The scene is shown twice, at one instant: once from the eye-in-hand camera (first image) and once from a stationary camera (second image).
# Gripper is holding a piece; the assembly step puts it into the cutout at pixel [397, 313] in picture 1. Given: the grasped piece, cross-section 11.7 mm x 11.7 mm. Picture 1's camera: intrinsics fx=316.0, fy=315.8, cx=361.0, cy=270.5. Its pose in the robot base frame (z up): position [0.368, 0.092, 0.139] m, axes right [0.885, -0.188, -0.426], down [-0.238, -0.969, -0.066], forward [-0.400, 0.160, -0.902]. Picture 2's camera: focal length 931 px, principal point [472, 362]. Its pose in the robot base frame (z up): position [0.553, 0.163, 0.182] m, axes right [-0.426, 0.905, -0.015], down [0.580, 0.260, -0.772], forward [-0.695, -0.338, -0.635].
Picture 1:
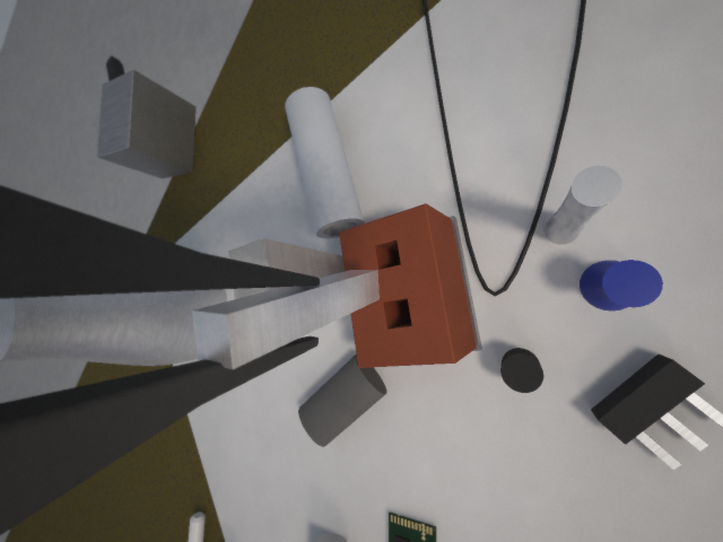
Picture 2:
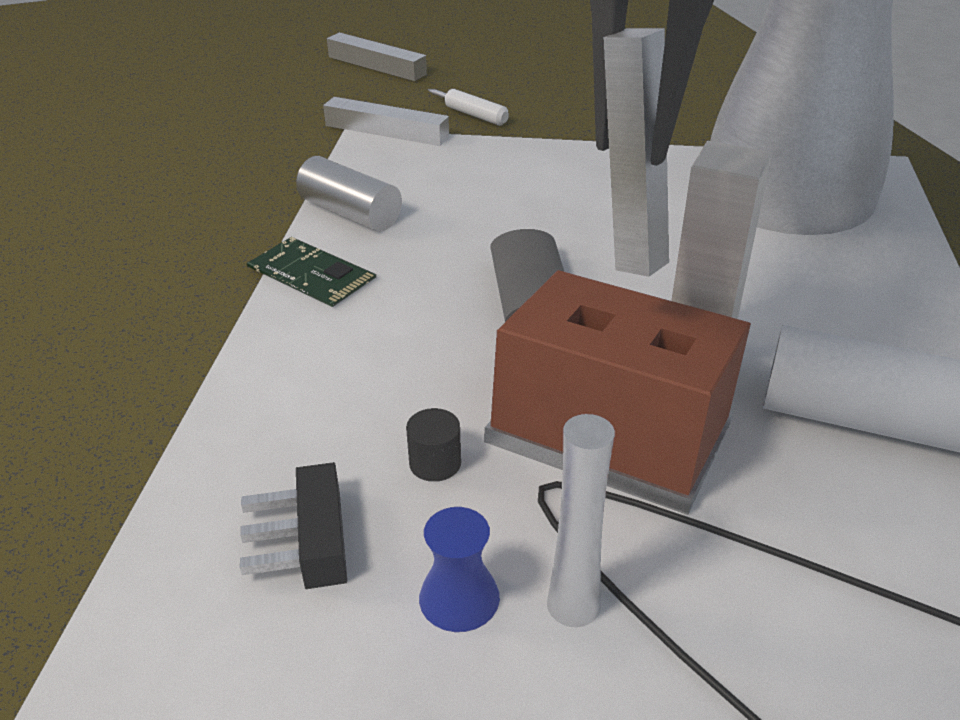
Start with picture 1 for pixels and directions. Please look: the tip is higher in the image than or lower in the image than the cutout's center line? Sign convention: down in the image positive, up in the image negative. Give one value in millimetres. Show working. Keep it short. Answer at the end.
Tip at [365, 284], cutout at [397, 313]
Gap along the axis ≈ 21.9 mm
Pushed straight in, it lands at [390, 284]
Its miss has a component of 29.8 px up in the image
Scale that way ≈ 2.21 px/mm
Offset = 29.8 / 2.21 = 13.5 mm
Answer: -13.5

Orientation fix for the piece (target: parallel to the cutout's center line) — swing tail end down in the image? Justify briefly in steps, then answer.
Tip at [365, 284]
50 mm back along its center line: [273, 317]
If it were straight, that would be at [267, 283]
The difference has a component of 34.2 px down in the image
At about 3.79 px/mm, that's 34.2 / 3.79 = 9.0 mm
Its tail end leans asin(9.0 / 50) = 10° that way, so its tip points up in the image
Answer: No

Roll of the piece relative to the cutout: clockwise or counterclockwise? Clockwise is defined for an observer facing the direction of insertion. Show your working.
Across its tip, its midline runs from [364, 269] to [366, 298]
Matched to the cutout, that would run from [362, 270] to [369, 298]
So it's rolled about 12° clockwise
Answer: Clockwise

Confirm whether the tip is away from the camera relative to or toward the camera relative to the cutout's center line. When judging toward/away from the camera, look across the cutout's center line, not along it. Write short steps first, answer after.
Picture 1: tip at [365, 284], cutout at [397, 313]
Picture 2: tip at [642, 266], cutout at [591, 317]
Let g be the gap along the axis, d the offset away from picture 1's camera, and s the offset downward in picture 1
s ≈ -13.5 mm
In picture 1 it looks 10.3 mm out along the axis: 0.44 g + 0.89 d + 0.09 s = 10.3
In picture 2 it looks 17.4 mm out along the axis: 0.87 g + 0.46 d + 0.19 s = 17.4
Solving: g = 21.8 mm, d = 2.2 mm
Answer: Away
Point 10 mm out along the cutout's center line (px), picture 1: [386, 315]
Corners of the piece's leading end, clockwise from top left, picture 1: [352, 269], [377, 269], [379, 299], [354, 297]
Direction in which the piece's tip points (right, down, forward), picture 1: [0.50, -0.14, 0.86]
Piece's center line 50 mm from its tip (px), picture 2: [636, 100]
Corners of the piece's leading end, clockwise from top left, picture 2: [615, 270], [635, 256], [669, 262], [649, 276]
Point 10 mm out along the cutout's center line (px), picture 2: [595, 290]
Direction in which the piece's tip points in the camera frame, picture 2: [0.12, 0.87, 0.47]
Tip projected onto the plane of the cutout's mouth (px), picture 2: [632, 328]
